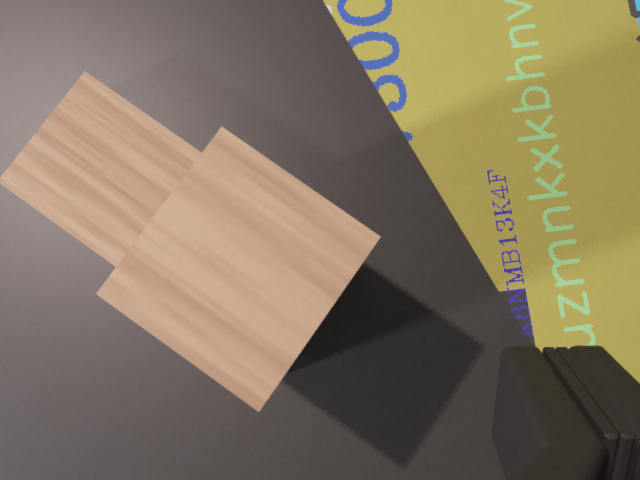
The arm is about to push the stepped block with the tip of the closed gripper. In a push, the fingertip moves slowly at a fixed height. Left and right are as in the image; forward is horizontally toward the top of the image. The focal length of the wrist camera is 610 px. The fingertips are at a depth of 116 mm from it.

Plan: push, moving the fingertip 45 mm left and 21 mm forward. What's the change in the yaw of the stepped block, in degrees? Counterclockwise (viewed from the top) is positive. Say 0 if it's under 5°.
0

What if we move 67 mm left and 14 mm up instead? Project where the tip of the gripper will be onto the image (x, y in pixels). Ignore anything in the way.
[175, 406]

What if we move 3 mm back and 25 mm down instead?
[505, 394]

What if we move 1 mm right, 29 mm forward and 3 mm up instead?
[553, 239]

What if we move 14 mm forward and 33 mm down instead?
[492, 319]

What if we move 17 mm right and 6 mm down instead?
[621, 390]

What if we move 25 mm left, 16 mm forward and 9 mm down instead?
[405, 309]
